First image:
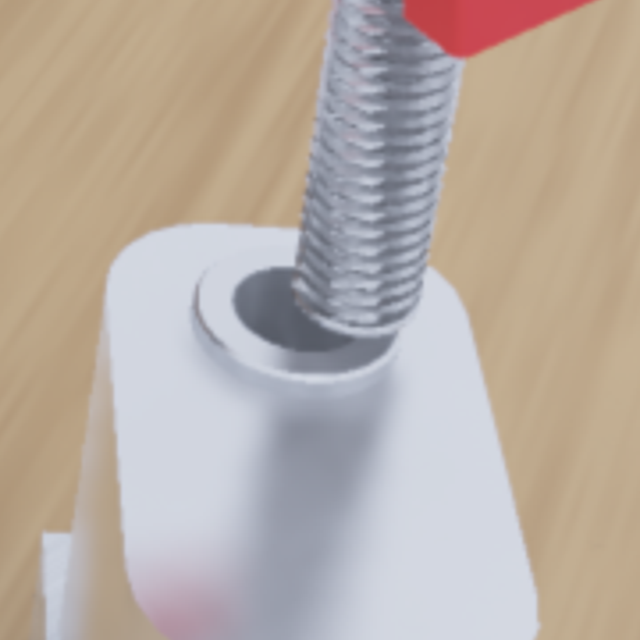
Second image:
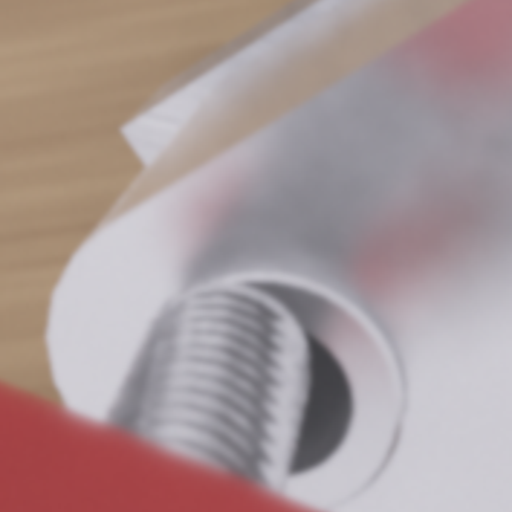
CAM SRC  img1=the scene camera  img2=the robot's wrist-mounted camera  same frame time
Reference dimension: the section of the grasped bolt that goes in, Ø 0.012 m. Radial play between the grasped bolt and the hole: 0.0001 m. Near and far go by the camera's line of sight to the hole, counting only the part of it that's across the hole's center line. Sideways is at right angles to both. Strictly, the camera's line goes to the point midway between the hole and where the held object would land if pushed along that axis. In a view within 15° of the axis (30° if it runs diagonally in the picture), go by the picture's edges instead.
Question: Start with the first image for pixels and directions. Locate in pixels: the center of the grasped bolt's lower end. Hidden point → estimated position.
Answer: (355, 296)
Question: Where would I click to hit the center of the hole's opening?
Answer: (298, 308)
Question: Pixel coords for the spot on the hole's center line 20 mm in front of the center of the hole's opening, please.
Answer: (331, 133)
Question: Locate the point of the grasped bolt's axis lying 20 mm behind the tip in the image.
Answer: (383, 121)
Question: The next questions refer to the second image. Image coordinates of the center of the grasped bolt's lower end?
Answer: (227, 357)
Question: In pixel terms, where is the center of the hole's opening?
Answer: (269, 400)
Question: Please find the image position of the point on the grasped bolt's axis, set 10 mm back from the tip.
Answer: (202, 429)
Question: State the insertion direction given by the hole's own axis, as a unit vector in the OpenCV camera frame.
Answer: [0.17, -0.25, 0.95]
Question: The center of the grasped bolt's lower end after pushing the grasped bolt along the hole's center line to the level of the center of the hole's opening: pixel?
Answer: (233, 344)
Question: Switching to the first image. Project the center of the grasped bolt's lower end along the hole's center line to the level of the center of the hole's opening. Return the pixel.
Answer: (351, 314)
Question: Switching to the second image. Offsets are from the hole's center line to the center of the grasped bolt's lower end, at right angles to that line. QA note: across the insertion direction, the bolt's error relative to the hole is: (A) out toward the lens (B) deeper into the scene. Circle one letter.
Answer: A
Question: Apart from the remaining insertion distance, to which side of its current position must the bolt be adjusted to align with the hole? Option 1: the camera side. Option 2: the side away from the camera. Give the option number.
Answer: 2
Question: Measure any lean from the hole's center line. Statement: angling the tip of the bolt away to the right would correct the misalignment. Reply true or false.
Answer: true
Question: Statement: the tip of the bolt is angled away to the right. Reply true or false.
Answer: false
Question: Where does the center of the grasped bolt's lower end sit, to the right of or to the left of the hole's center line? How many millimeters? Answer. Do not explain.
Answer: 4 mm left
